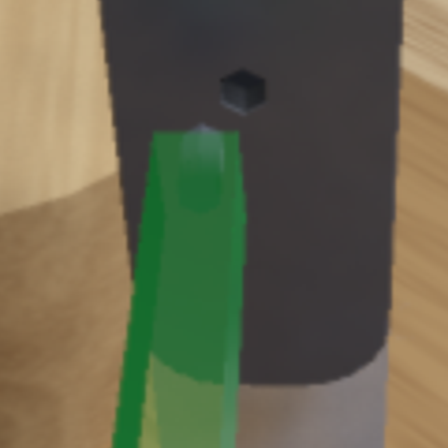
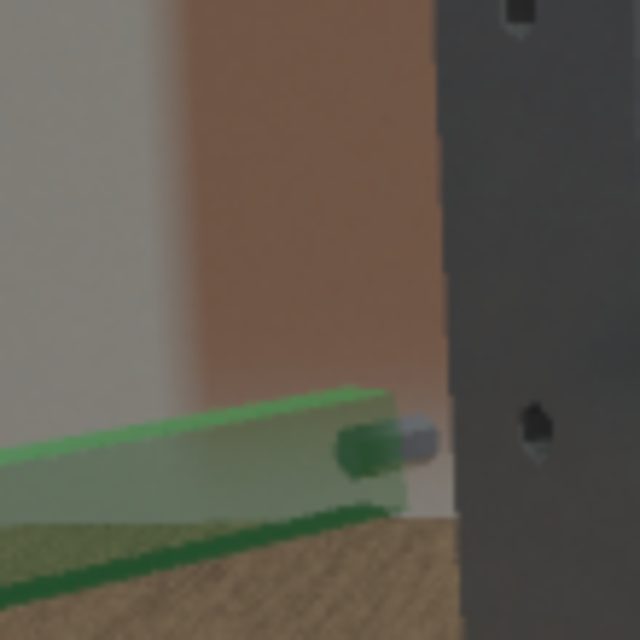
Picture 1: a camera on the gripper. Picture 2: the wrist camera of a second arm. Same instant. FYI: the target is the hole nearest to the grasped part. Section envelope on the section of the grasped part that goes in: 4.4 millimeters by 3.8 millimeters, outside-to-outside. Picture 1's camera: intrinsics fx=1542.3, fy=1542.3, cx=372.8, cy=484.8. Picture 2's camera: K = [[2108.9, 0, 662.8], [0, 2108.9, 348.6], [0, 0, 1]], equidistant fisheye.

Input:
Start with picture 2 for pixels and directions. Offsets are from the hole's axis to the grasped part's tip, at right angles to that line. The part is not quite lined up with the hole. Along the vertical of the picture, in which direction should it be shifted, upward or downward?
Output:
Downward

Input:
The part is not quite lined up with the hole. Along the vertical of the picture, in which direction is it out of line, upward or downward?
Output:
Upward

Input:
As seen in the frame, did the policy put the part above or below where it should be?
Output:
Above

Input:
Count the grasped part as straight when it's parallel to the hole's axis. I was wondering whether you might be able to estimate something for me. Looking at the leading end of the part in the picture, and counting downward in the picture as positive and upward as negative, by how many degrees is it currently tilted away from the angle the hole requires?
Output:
-2.6°

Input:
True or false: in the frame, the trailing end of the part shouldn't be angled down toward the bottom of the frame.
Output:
True

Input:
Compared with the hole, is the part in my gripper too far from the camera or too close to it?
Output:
It's too far from the camera.
